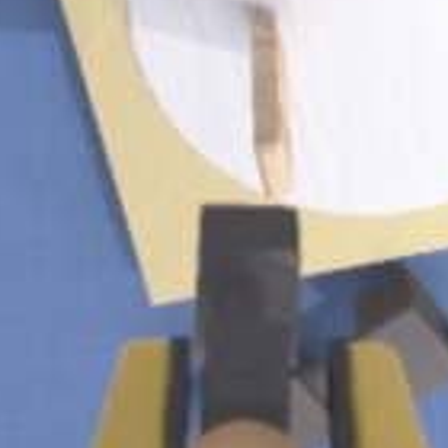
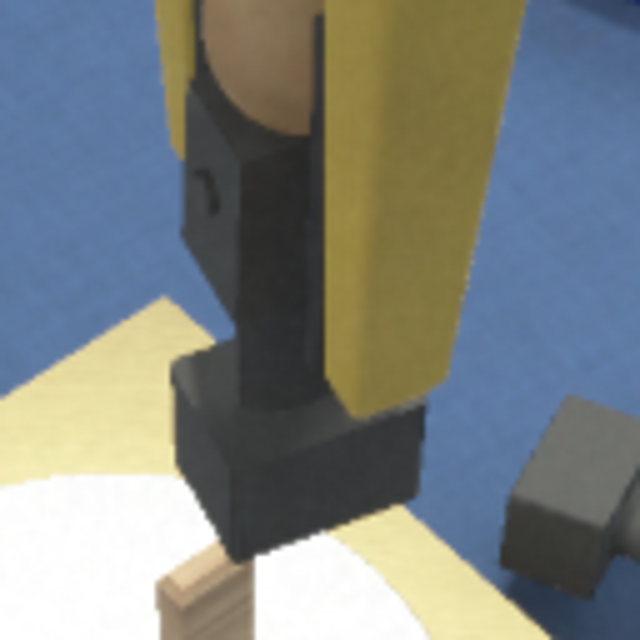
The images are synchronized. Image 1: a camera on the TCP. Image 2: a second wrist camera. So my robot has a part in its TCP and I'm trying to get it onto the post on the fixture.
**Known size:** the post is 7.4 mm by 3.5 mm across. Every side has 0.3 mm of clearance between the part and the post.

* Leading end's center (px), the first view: [246, 260]
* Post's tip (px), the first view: [273, 174]
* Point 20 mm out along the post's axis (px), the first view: [276, 263]
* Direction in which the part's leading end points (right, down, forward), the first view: [0.02, -0.38, 0.92]
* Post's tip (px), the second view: [204, 562]
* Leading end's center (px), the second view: [295, 479]
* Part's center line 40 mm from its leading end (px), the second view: [306, 20]
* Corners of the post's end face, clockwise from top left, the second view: [168, 574], [225, 535], [241, 550], [183, 589]
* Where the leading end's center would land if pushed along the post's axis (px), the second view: [294, 561]
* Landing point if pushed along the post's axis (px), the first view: [246, 219]
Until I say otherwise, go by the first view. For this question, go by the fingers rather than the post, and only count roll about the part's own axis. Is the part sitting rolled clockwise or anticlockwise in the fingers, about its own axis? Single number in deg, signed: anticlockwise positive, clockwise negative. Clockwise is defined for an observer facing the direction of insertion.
-1.6
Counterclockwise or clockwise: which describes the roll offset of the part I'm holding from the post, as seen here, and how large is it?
Clockwise, 15.5°.
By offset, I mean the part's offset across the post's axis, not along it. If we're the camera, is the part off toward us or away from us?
away from us
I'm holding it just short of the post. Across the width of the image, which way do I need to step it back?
To the right.
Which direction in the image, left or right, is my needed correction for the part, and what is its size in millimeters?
Right, 3.3 mm
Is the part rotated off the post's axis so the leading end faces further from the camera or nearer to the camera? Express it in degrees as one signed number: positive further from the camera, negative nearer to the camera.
-0.1
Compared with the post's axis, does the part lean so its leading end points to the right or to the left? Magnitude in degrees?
Right, 0.3 degrees
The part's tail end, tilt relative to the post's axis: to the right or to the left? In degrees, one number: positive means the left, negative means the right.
+0.3
